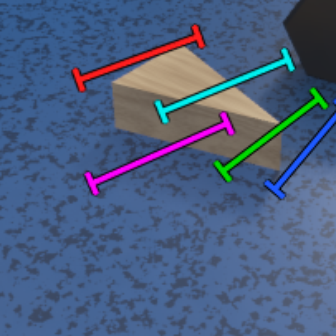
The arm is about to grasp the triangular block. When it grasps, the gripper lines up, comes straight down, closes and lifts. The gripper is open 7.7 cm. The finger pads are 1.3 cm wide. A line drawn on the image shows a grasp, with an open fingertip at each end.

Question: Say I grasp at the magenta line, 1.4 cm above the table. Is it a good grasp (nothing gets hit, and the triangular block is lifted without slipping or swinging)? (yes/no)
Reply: no
